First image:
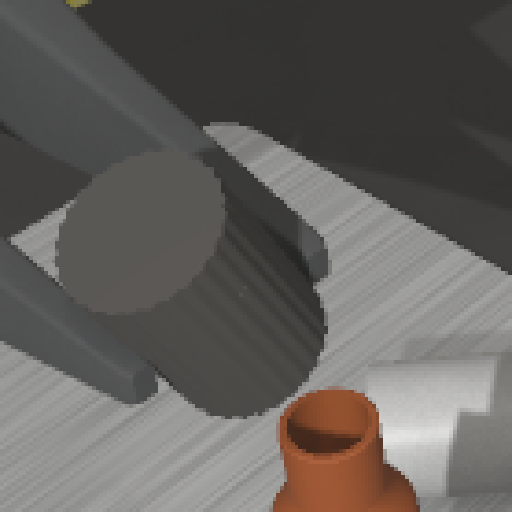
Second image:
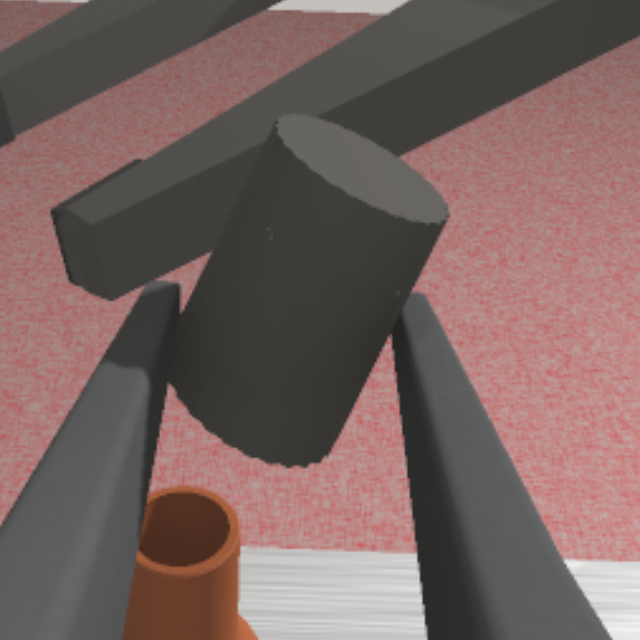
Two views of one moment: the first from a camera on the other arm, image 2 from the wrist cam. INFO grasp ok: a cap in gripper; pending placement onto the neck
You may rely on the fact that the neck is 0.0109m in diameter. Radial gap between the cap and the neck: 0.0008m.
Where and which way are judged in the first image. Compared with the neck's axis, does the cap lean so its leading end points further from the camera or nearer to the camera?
Further
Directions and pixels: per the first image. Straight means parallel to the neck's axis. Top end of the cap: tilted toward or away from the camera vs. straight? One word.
toward
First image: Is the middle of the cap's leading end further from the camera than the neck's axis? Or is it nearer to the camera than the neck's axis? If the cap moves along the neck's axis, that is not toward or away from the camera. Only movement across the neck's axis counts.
Nearer
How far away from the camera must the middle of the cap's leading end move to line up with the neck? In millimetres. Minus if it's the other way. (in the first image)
+1
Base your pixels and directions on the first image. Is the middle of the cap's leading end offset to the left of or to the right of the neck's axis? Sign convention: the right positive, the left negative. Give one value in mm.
-6
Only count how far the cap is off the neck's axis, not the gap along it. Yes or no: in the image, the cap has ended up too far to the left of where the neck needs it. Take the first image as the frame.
Yes
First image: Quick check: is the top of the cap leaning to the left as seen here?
Yes.
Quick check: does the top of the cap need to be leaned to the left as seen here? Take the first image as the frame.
No.
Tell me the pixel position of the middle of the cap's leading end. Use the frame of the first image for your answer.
(249, 342)
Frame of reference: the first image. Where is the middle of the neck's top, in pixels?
(328, 423)
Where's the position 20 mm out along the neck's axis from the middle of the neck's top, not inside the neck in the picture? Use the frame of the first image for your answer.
(304, 282)
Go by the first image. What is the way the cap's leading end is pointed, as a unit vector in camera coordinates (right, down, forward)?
[0.26, 0.45, 0.85]
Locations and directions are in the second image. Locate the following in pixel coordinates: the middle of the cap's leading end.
(249, 392)
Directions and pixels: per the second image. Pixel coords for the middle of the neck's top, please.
(180, 527)
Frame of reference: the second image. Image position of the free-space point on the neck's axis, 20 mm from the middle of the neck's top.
(185, 318)
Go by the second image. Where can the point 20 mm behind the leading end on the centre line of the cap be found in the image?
(348, 191)
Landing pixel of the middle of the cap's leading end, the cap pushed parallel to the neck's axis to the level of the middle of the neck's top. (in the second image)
(244, 550)
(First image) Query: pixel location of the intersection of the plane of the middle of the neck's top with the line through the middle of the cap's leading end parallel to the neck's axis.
(271, 444)
